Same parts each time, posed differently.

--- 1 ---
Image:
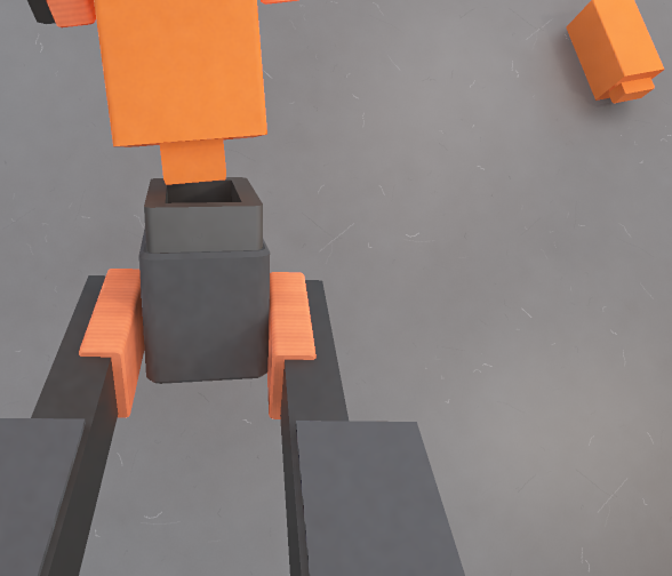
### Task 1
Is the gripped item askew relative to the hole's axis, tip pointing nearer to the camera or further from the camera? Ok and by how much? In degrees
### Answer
7° nearer
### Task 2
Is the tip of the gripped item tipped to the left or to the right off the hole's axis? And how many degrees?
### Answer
4° right
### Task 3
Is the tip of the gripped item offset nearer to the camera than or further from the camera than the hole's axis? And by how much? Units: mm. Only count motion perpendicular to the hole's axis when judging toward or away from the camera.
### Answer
2 mm nearer
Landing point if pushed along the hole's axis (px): x=196, y=192

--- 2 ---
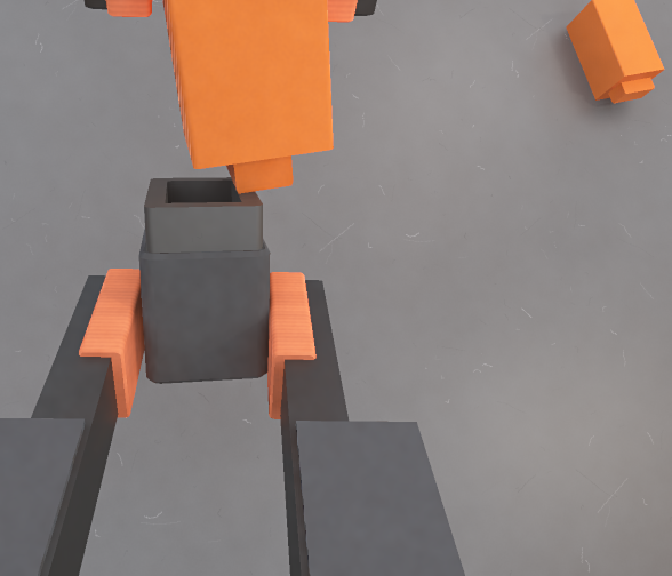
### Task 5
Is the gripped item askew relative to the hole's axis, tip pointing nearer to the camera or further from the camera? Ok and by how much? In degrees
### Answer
9° further
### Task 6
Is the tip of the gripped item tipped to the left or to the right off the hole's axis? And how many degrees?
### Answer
6° right
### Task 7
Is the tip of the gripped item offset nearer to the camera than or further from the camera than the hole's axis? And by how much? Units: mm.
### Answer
7 mm further
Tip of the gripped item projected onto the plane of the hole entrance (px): x=256, y=185

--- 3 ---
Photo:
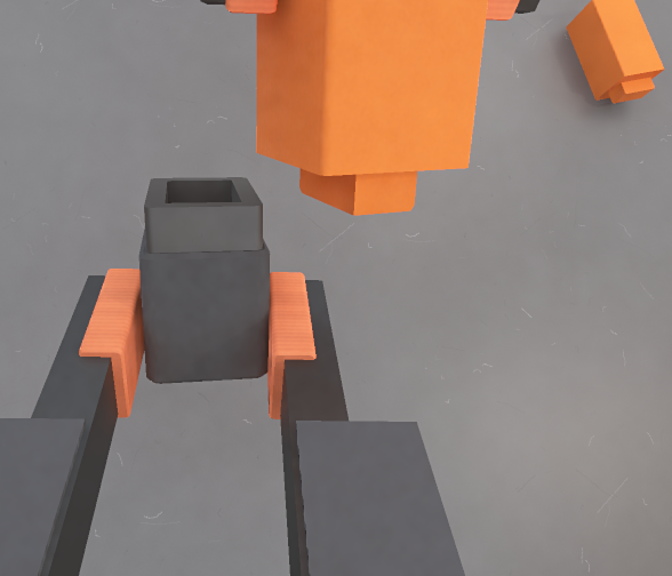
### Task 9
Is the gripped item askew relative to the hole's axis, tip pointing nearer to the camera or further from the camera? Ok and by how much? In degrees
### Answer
0°
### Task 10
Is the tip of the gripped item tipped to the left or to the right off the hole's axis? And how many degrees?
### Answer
0°
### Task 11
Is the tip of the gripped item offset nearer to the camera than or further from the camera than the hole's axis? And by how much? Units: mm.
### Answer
17 mm nearer
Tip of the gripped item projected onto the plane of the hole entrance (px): x=352, y=209

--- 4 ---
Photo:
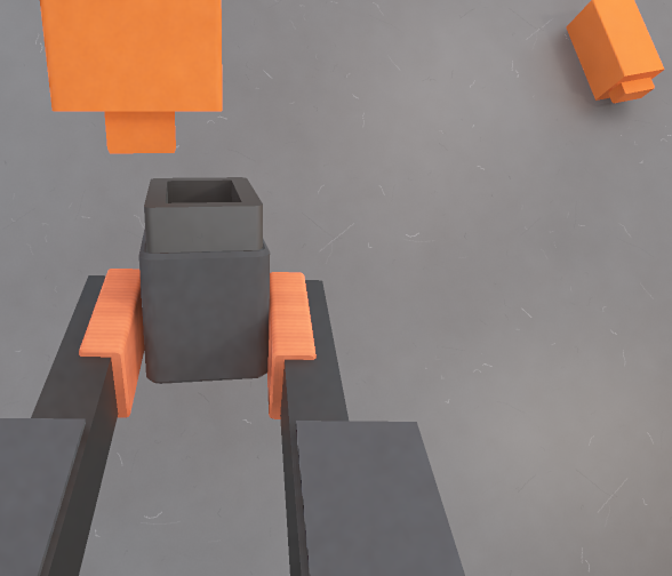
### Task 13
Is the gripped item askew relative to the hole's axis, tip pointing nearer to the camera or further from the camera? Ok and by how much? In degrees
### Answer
3° further
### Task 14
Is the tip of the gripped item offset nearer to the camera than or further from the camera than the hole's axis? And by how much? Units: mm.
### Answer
7 mm nearer
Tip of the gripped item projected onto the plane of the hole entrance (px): x=146, y=197

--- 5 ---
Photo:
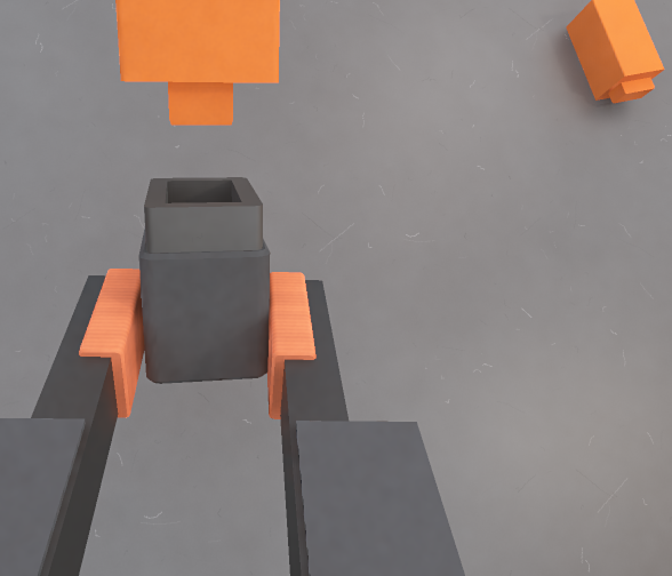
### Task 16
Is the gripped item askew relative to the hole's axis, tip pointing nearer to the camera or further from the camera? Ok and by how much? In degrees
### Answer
0°
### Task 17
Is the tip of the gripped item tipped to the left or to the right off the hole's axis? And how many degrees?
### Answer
0°
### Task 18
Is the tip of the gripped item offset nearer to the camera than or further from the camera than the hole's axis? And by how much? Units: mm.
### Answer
0 mm
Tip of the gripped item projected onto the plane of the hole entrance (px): x=201, y=190

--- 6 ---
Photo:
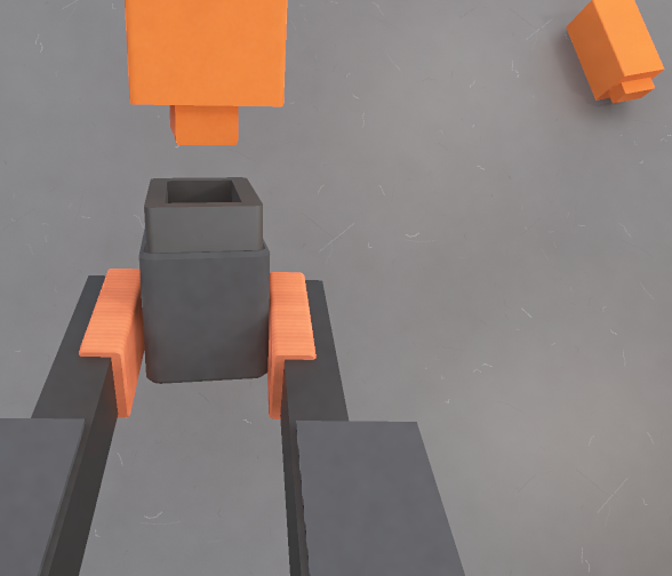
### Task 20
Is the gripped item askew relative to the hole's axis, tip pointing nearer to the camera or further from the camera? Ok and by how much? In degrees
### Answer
2° further
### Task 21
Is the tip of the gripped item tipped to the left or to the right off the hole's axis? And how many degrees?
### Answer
1° left
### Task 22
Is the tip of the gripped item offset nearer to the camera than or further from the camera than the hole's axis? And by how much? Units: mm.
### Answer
1 mm further
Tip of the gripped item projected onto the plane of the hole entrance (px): x=203, y=189

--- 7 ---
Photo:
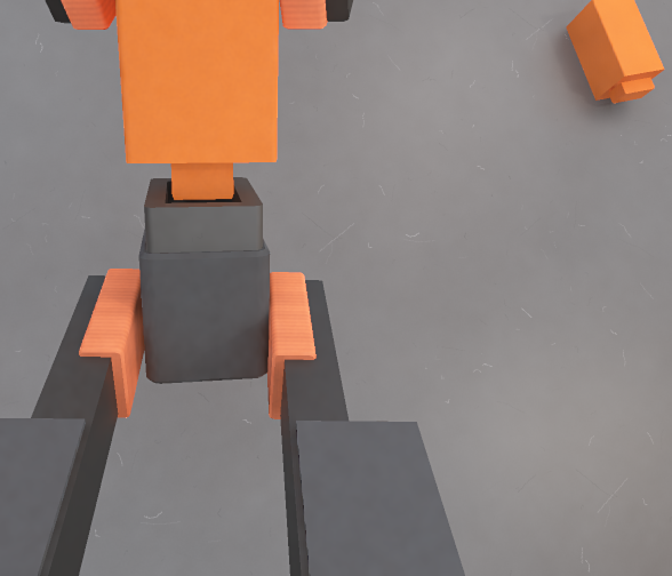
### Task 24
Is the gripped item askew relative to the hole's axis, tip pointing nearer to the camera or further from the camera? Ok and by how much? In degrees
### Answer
0°
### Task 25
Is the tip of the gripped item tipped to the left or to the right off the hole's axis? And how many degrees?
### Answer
0°
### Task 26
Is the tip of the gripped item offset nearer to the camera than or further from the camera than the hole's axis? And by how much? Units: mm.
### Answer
0 mm
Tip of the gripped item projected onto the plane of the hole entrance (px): x=201, y=190

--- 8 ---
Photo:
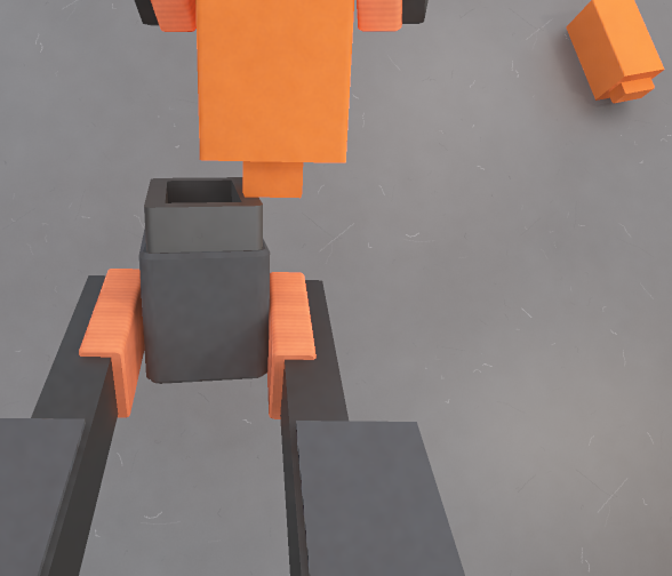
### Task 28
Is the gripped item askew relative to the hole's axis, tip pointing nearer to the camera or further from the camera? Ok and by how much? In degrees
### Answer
0°
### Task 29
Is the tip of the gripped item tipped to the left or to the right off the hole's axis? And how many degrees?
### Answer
0°
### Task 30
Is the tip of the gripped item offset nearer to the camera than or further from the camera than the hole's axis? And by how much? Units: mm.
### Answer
3 mm further
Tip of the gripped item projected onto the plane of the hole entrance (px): x=273, y=188
